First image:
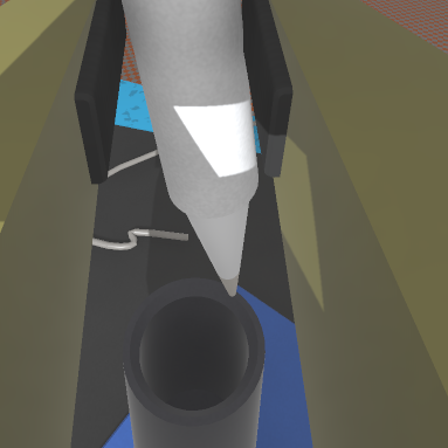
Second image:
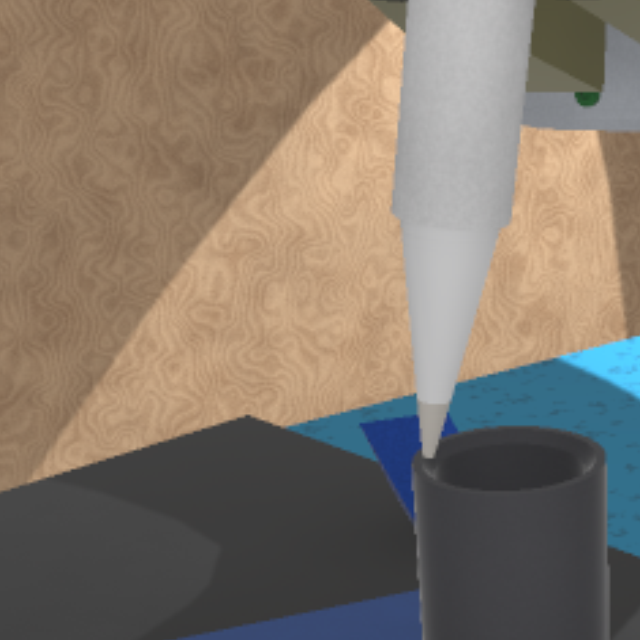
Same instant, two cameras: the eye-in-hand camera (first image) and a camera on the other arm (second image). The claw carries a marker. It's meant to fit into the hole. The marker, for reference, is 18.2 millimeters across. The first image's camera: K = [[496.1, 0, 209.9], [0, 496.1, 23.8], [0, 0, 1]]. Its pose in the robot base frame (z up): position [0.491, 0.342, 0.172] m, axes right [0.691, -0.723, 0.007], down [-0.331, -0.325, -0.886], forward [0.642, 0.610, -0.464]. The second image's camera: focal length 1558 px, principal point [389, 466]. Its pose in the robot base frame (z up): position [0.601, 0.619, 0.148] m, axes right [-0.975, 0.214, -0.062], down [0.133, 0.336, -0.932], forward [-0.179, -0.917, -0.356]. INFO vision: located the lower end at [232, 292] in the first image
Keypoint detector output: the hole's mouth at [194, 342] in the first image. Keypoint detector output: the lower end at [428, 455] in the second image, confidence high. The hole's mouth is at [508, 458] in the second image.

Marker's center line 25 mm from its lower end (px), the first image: [220, 225]
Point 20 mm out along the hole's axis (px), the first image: [193, 285]
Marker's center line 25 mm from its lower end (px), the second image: [442, 306]
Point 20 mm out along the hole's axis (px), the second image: [504, 340]
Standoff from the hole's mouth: 0.26 cm
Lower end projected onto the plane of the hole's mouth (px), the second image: [429, 470]
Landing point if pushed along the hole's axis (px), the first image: [231, 299]
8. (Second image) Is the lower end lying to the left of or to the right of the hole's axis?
Left
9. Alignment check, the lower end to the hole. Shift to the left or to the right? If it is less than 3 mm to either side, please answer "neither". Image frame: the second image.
Right
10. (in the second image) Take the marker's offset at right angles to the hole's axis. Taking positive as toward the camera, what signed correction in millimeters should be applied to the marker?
-3.9 mm
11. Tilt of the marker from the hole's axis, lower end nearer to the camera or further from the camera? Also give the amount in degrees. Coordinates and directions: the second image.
Further, 1 degree
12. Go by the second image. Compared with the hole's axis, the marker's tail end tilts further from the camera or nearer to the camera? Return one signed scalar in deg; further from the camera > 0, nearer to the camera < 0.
-1
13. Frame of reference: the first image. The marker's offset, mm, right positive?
8.6 mm
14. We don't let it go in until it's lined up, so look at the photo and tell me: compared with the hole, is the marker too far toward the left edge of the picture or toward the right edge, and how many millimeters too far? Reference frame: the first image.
Toward the right edge, 8.6 mm
